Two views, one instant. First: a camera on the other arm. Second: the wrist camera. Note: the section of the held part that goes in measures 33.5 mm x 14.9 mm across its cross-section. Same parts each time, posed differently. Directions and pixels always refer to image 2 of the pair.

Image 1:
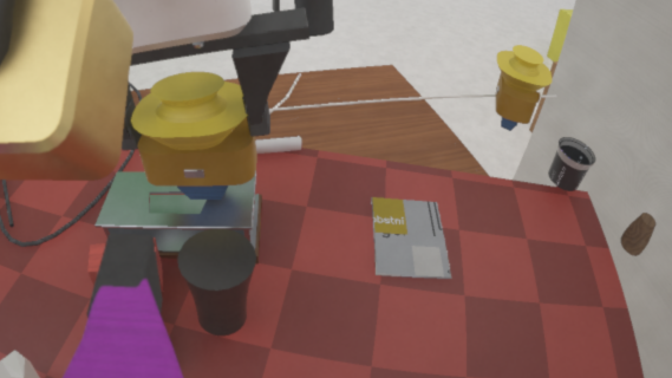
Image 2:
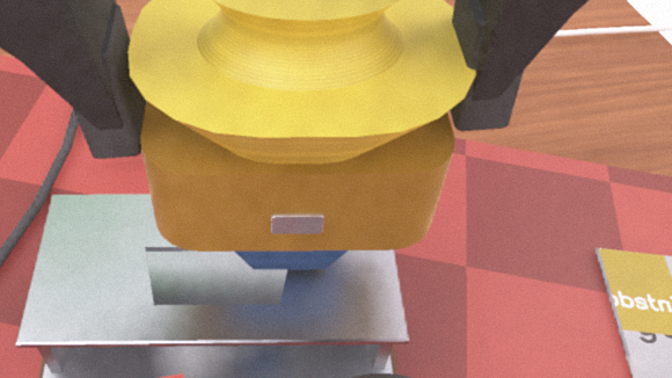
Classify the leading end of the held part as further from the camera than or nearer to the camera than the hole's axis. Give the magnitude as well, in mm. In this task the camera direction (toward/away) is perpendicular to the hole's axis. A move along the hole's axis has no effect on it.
further, 4.5 mm
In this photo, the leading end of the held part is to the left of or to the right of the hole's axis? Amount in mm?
right, 17.2 mm
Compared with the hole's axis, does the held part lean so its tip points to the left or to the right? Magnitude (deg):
0°
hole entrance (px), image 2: [217, 274]

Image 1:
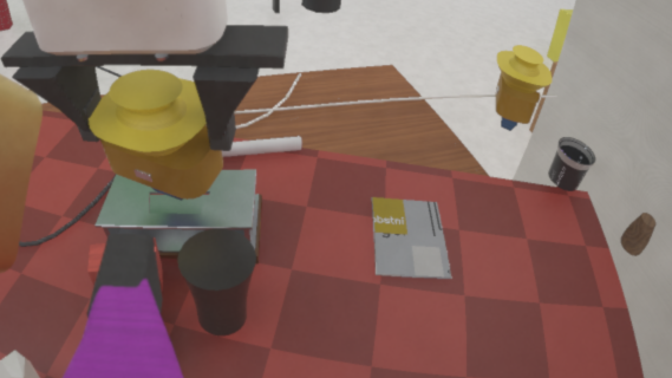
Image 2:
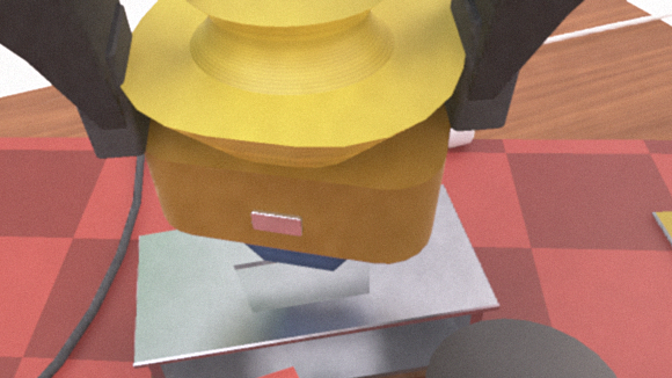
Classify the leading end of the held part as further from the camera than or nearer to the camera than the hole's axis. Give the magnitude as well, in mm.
nearer, 1.0 mm
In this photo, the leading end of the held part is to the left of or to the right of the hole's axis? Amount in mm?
0.0 mm
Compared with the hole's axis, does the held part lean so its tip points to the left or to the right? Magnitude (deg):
left, 2°
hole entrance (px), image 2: [305, 277]

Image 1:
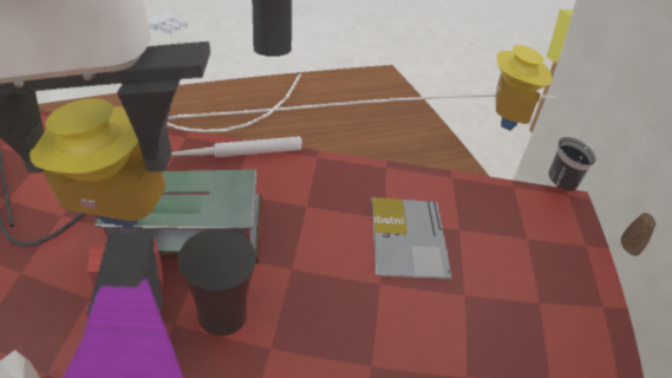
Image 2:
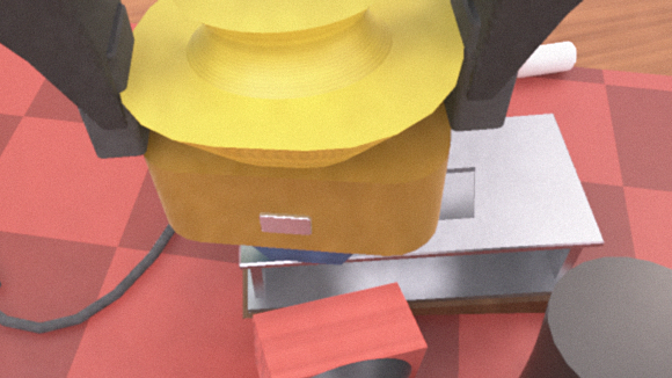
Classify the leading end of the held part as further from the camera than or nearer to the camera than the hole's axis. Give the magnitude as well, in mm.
nearer, 20.7 mm
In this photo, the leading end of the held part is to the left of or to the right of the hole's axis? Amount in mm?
left, 24.6 mm
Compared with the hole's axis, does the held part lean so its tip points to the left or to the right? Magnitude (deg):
right, 2°
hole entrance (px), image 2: [410, 196]

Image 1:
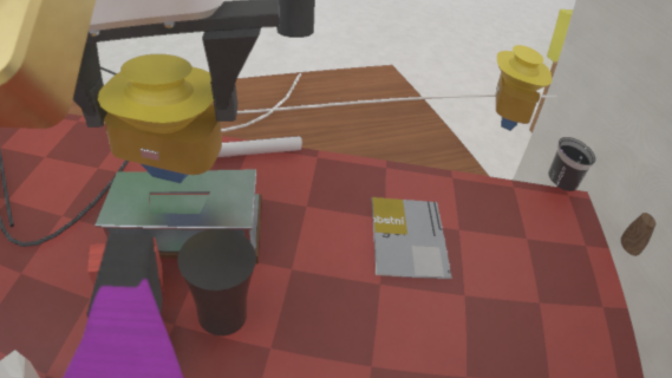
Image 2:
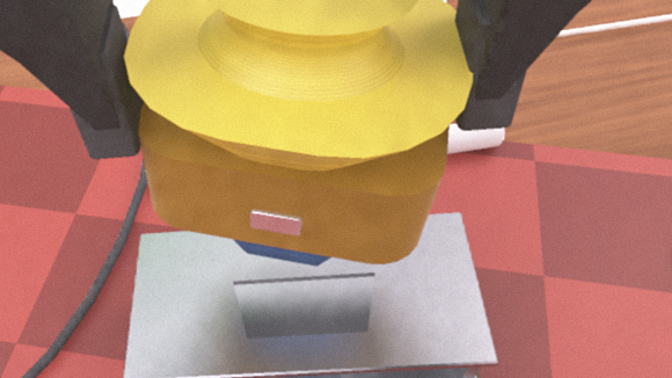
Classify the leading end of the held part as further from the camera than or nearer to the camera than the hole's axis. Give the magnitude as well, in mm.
further, 10.5 mm
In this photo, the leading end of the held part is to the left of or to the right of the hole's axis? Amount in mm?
left, 3.6 mm
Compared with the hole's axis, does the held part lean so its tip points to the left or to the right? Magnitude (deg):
left, 6°
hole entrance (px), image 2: [305, 305]

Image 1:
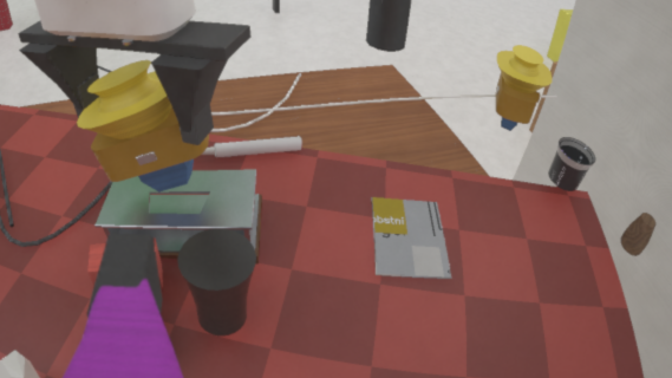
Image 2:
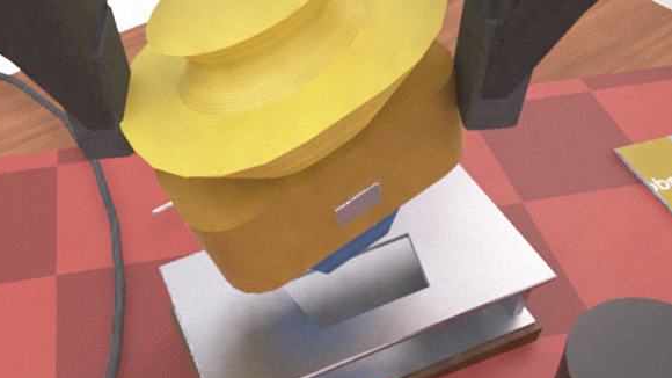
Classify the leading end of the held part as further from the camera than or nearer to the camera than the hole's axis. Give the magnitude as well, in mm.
further, 4.6 mm
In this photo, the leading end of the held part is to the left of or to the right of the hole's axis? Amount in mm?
left, 3.4 mm
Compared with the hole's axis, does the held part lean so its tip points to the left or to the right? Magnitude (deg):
right, 15°
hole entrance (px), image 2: [359, 281]
